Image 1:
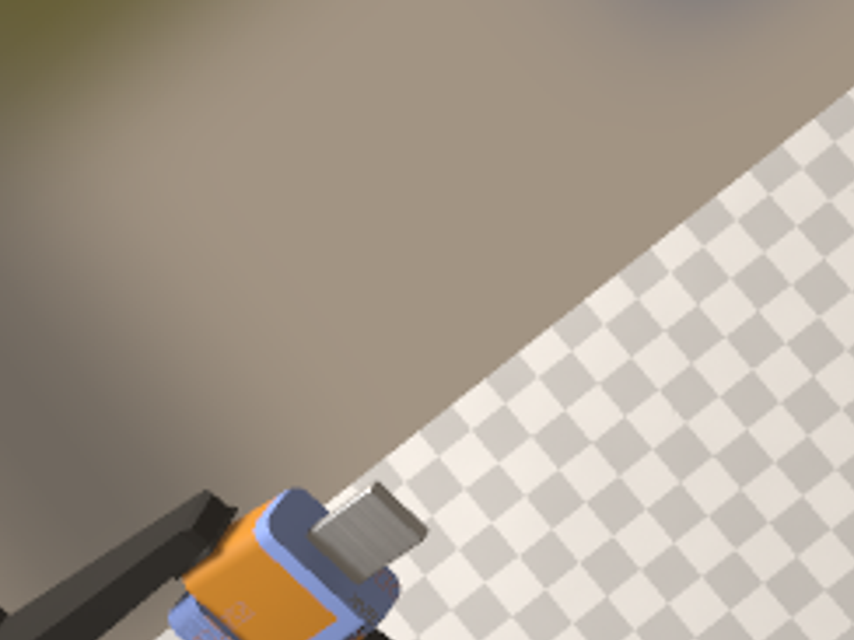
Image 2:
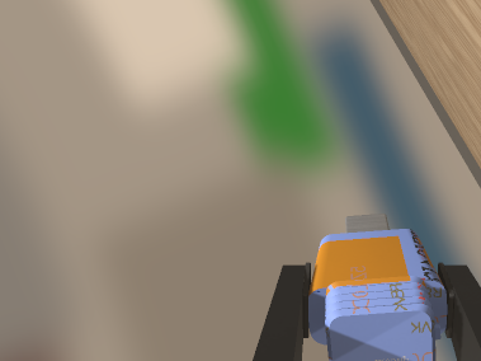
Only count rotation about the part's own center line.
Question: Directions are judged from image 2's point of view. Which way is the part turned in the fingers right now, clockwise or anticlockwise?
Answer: Anticlockwise
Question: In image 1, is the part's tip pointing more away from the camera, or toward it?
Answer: Toward
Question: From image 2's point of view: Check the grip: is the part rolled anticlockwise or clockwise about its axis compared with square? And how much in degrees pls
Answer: Anticlockwise, 5 deg
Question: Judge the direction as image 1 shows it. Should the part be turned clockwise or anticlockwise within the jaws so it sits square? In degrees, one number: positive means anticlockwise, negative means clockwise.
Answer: 5
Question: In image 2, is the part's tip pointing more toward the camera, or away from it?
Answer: Away
